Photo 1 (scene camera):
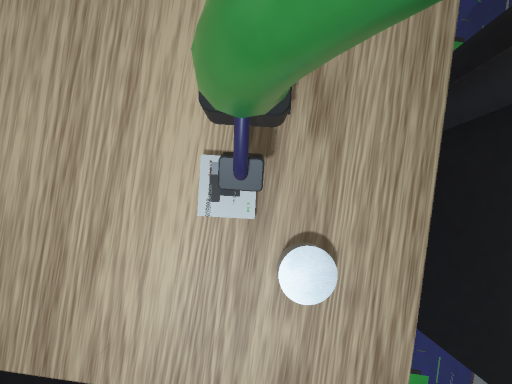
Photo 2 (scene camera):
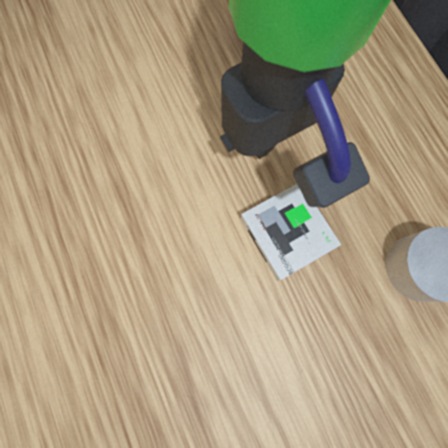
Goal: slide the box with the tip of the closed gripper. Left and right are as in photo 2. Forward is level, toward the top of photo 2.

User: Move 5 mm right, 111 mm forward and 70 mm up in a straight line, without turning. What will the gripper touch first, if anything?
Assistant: Nothing
